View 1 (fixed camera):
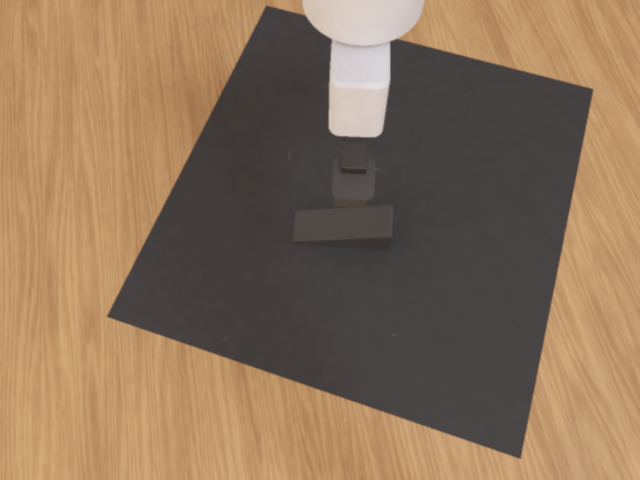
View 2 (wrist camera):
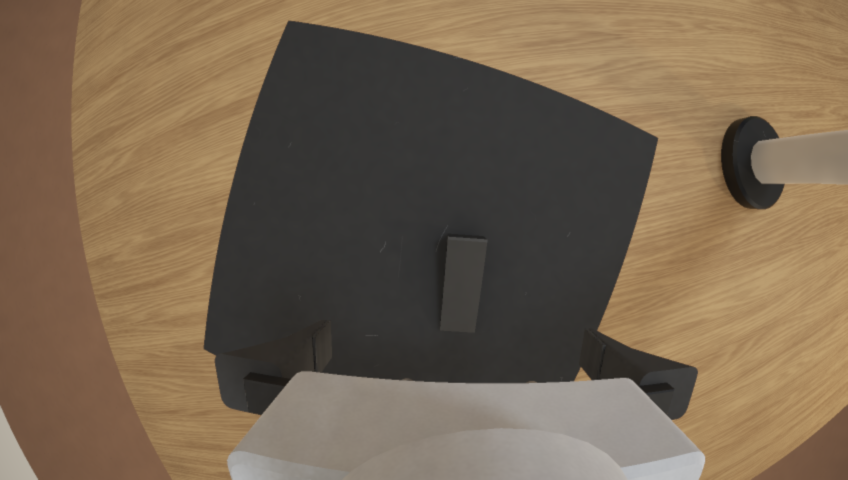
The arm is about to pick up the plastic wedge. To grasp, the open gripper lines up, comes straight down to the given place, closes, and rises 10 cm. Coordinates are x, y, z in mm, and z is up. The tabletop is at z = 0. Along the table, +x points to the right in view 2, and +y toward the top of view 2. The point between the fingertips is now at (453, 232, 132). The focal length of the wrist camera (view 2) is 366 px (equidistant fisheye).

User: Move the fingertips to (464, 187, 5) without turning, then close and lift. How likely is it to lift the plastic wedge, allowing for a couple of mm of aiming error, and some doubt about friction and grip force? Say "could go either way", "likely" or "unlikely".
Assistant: could go either way
